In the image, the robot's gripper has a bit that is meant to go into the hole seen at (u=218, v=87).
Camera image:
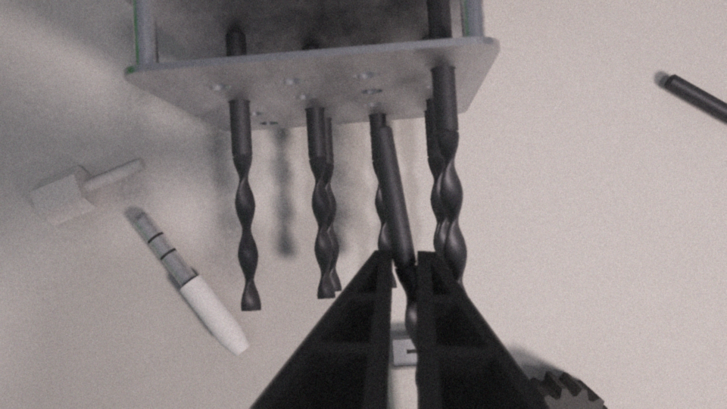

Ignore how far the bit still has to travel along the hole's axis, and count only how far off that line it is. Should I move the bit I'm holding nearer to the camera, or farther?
I should move it farther.
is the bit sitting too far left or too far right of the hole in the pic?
too far right
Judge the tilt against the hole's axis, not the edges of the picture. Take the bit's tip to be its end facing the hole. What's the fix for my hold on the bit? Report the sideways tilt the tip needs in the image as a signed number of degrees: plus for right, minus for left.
6.5°
